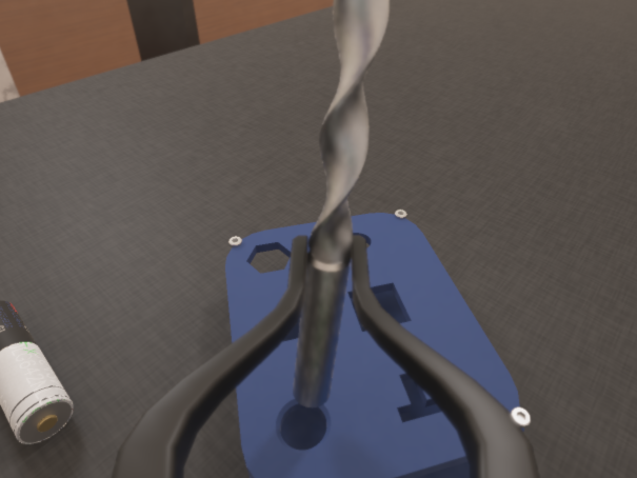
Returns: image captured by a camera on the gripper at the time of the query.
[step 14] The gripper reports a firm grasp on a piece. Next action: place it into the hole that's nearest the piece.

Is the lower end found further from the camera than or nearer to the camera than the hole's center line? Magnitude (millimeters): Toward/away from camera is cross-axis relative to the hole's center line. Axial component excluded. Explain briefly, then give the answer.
Lower end at [311, 393], hole at [303, 423]
Gap along the axis ≈ 11.2 mm
Pushed straight in, it lands at [311, 413]
Its miss has a component of 9.4 px further from the camera
Scale that way ≈ 3.2 px/mm
Offset = 9.4 / 3.2 = 2.9 mm
So: 2.9 mm further
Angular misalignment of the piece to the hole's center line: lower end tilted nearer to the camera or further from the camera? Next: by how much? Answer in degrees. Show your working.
Lower end at [311, 393]
50 mm back along its center line: [328, 256]
If it were straight, that would be at [307, 279]
The difference has a component of 24.1 px further from the camera
At about 2.98 px/mm, that's 24.1 / 2.98 = 8.1 mm
Its rear end leans asin(8.1 / 50) = 9° that way, so its lower end points nearer to the camera
So: 9 deg nearer
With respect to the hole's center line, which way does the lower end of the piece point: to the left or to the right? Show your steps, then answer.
Lower end at [311, 393]
50 mm back along its center line: [328, 256]
If it were straight, that would be at [307, 279]
The difference has a component of 23.7 px to the right
At about 4.06 px/mm, that's 23.7 / 4.06 = 5.8 mm
Its rear end leans asin(5.8 / 50) = 7° that way, so its lower end points to the left
So: left
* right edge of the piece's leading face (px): [325, 393]
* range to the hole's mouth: 16.1 cm
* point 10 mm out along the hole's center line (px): [302, 406]
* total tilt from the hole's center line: 12 deg
